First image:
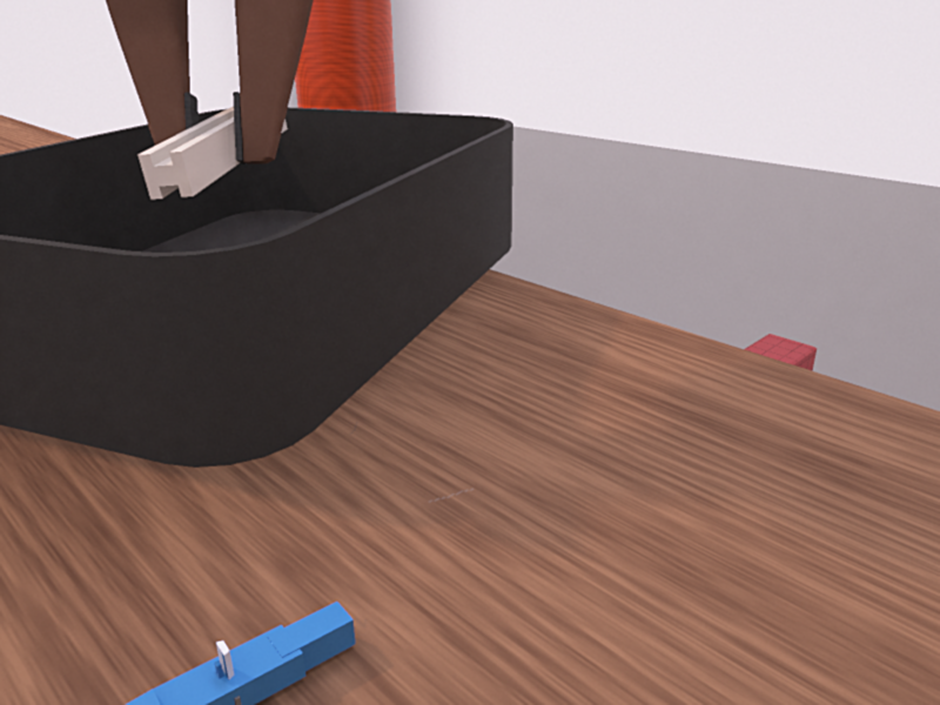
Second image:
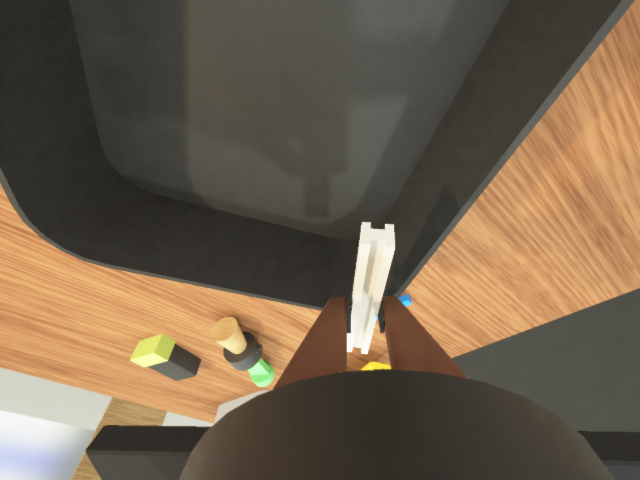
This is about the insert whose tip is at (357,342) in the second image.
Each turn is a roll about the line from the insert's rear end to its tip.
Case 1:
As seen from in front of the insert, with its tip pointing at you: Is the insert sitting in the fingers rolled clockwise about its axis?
No
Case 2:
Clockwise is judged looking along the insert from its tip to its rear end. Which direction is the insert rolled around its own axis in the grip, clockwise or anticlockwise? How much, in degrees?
4.7° anticlockwise
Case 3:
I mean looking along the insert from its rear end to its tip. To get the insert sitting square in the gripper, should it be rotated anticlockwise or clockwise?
Anticlockwise
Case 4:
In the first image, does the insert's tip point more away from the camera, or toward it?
Toward
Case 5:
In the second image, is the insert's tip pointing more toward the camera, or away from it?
Away
